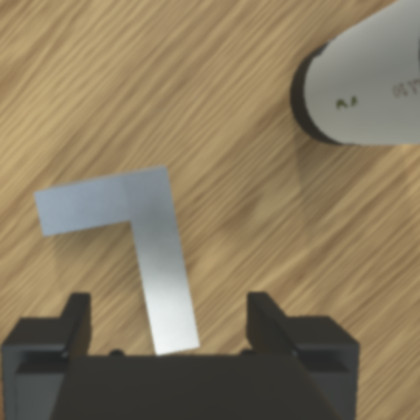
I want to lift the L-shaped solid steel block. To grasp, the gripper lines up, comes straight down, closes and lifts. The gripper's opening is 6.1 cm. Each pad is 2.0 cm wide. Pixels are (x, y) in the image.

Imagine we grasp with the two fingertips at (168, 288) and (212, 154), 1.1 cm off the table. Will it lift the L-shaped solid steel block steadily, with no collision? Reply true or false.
false
